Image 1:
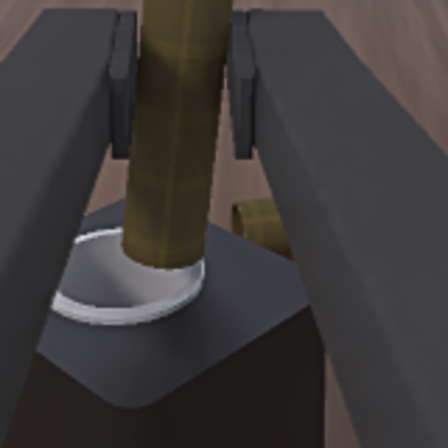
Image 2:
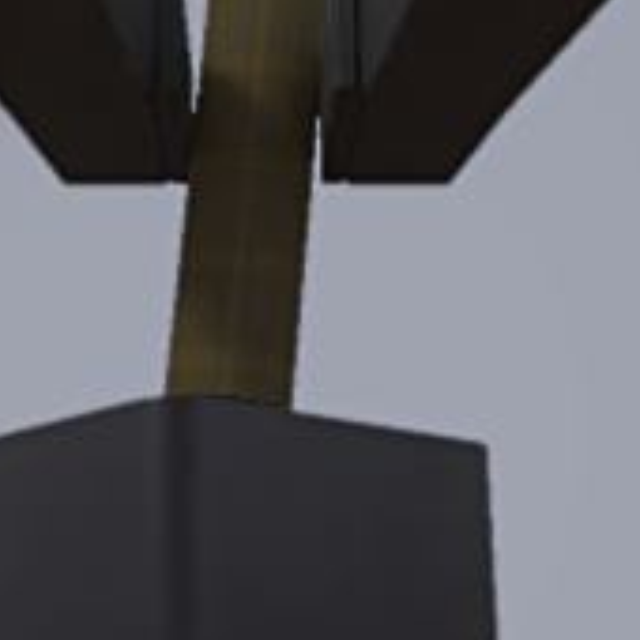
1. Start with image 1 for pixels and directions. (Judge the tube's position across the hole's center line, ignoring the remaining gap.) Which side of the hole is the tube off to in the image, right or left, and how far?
Right, 5.5 mm
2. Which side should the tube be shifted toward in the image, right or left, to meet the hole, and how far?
Left, 5.5 mm
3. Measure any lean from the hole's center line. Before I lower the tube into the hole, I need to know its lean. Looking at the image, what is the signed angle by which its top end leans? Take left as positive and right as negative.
-7°
